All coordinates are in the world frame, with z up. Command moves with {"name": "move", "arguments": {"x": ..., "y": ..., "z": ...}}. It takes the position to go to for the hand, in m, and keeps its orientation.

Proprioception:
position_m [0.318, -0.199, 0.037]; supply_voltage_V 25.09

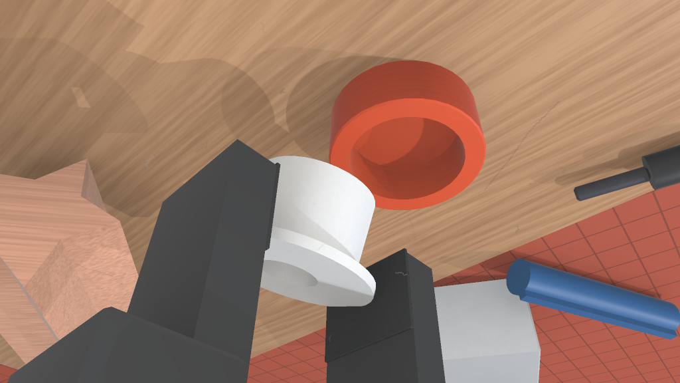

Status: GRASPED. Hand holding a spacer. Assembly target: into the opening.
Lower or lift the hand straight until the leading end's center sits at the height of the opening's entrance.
{"name": "move", "arguments": {"x": 0.318, "y": -0.199, "z": 0.025}}
